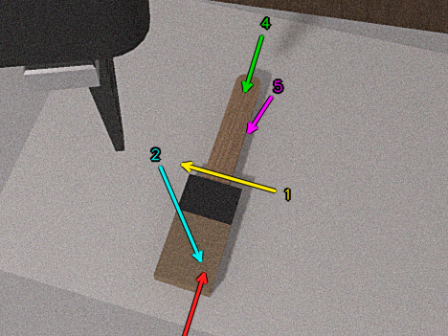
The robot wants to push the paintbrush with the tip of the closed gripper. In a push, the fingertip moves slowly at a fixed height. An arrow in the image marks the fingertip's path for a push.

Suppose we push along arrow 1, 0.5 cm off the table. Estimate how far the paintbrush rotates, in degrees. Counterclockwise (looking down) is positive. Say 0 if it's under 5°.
29
